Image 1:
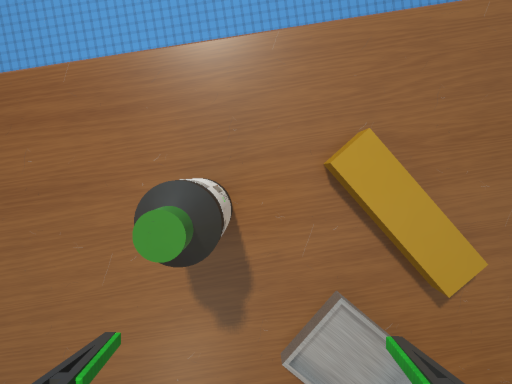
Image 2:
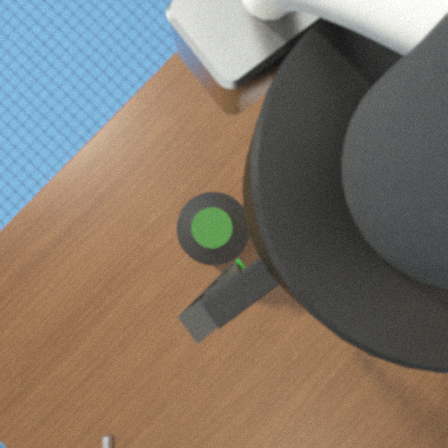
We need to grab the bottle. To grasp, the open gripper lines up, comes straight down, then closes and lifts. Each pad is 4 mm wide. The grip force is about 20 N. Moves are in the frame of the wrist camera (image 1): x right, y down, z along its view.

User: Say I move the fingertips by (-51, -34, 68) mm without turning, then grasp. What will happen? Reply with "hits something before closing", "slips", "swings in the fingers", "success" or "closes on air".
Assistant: success

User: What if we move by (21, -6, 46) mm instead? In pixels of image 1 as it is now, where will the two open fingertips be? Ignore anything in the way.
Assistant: (202, 282) and (386, 285)

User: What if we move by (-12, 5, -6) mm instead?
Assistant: (79, 361) and (358, 365)

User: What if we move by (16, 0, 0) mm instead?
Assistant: (166, 338) and (430, 341)
